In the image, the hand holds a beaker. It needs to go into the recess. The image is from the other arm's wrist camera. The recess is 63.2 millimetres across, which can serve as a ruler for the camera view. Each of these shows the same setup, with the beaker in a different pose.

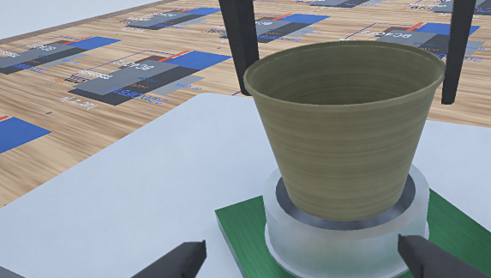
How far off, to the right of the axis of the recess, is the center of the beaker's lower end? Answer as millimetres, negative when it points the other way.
0.0

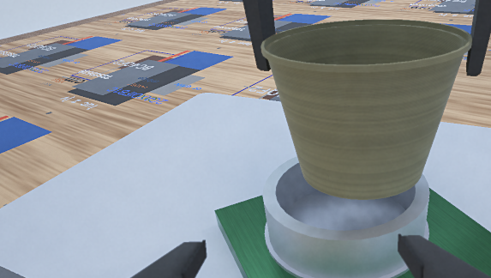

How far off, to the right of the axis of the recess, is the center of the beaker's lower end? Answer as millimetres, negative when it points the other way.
+7.4

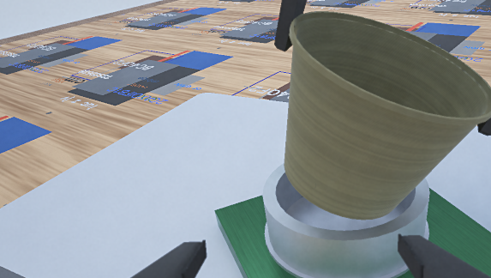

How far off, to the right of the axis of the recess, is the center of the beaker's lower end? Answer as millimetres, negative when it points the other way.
-0.9

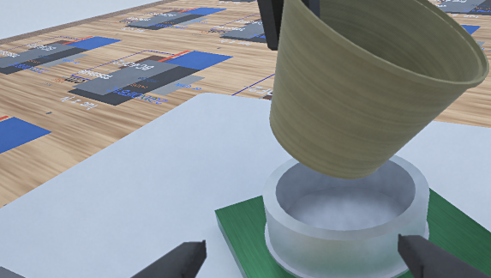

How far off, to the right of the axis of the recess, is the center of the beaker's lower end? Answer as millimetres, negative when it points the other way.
-6.7

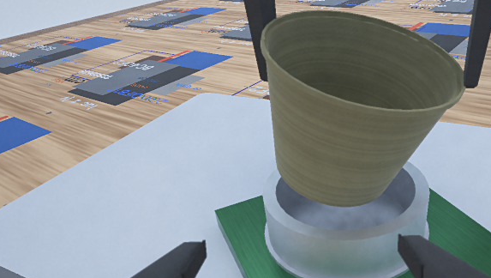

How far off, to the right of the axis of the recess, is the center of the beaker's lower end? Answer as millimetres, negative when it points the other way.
-5.1
